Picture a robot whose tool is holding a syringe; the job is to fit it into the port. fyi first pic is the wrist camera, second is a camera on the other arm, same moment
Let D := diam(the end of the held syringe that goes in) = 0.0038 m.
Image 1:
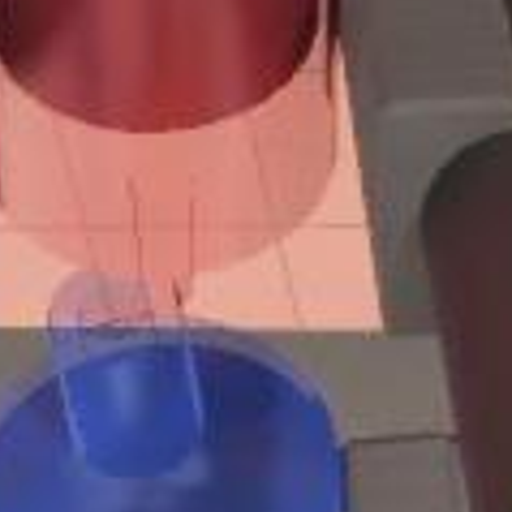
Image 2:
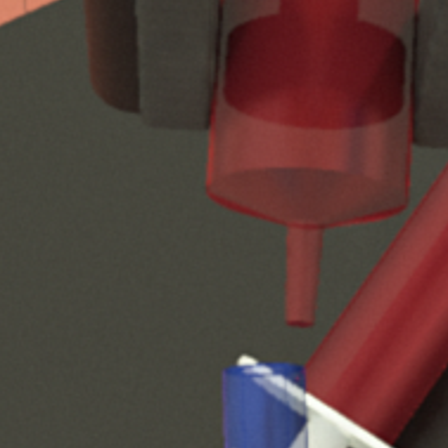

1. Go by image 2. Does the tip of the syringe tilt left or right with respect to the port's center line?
Left
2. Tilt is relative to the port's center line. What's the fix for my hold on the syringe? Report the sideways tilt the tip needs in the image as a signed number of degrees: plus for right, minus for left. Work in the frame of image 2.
6°
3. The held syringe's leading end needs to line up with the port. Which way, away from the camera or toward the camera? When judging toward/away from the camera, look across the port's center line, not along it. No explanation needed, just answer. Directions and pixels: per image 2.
Away
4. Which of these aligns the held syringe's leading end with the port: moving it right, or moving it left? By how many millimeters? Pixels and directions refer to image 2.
4 mm left
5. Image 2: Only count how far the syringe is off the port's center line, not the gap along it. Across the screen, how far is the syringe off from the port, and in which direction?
4 mm to the right
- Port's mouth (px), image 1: (113, 310)
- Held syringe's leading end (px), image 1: (166, 295)
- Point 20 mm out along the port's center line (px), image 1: (68, 95)
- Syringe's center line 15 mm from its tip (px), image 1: (159, 126)
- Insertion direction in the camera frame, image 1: [0.12, 0.77, 0.63]
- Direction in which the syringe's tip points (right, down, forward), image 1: [0.02, 0.79, 0.61]
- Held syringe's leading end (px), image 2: (299, 324)
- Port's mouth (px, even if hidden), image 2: (263, 370)
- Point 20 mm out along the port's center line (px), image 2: (256, 185)
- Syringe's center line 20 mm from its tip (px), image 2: (310, 140)
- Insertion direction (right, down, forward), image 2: [0.04, 0.99, -0.14]
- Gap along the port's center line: 4 mm
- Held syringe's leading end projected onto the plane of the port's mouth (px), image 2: (301, 364)
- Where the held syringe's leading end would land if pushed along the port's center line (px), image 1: (174, 339)
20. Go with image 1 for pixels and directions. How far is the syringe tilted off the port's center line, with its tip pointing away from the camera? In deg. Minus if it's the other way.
0
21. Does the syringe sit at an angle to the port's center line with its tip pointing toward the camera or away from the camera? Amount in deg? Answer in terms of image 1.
0 degrees
